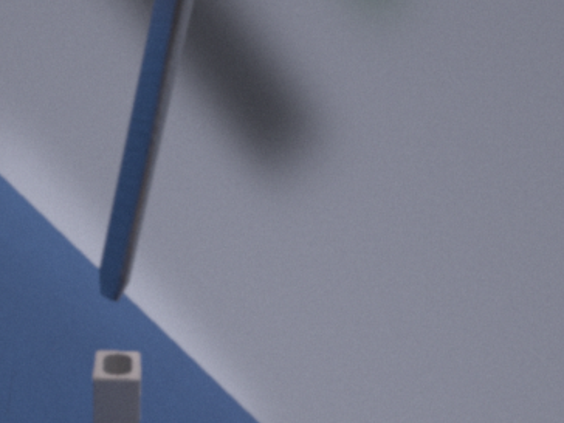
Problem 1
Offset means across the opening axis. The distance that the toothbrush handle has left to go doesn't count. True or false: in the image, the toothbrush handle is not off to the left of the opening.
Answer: False
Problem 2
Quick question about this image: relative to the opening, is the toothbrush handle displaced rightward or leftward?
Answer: It's displaced leftward.
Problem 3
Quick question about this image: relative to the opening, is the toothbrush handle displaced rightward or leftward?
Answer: It's displaced leftward.
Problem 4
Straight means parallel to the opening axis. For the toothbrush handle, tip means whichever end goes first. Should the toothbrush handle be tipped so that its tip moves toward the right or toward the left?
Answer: Its tip should move toward the right.
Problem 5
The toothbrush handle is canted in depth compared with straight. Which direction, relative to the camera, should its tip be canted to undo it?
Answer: Away from the camera
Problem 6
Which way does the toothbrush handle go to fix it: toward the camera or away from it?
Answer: Away from the camera, 3 mm.
